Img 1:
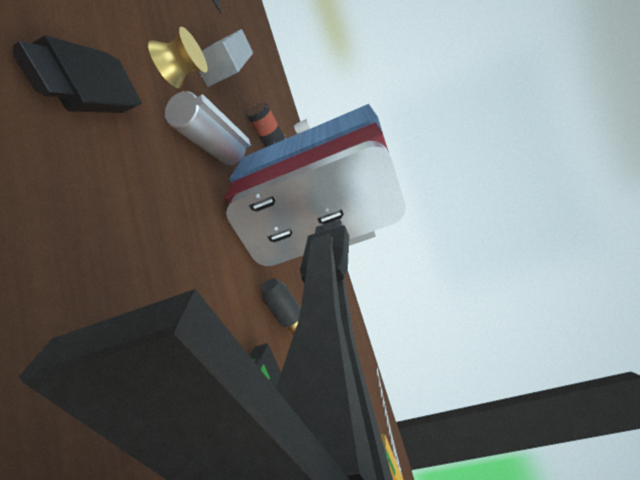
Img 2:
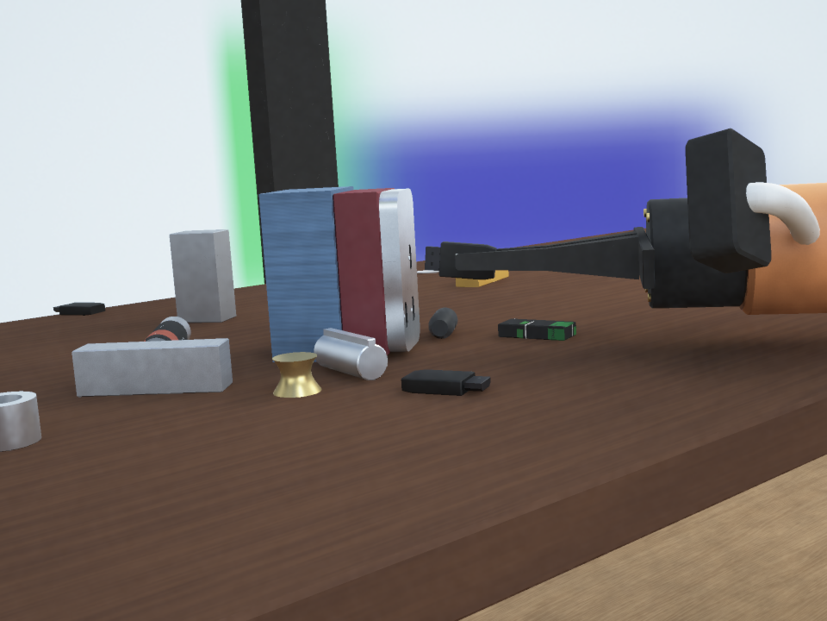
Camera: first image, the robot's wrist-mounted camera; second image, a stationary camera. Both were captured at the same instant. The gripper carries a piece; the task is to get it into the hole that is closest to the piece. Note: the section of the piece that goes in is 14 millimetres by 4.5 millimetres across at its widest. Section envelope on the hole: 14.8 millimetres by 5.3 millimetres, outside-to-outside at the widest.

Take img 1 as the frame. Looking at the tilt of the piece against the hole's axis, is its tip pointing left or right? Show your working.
Tip at (329, 226)
10 mm back along its center line: (328, 236)
If it were straight, that would be at (330, 236)
The difference has a component of 2.0 px left
At about 1.98 px/mm, that's 2.0 / 1.98 = 1.0 mm
Its tail end leans asin(1.0 / 10) = 6° that way, so its tip points right
Answer: Right
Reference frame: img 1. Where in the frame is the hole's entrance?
(331, 217)
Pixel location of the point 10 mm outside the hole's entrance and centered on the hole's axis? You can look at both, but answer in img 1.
(331, 226)
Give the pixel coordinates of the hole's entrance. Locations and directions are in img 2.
(410, 256)
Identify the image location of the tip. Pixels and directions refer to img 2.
(425, 257)
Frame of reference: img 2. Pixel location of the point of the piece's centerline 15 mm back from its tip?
(450, 259)
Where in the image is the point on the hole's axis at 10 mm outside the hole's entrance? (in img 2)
(426, 256)
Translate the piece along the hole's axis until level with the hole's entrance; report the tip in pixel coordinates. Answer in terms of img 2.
(410, 258)
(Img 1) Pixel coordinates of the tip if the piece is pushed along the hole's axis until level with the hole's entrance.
(329, 217)
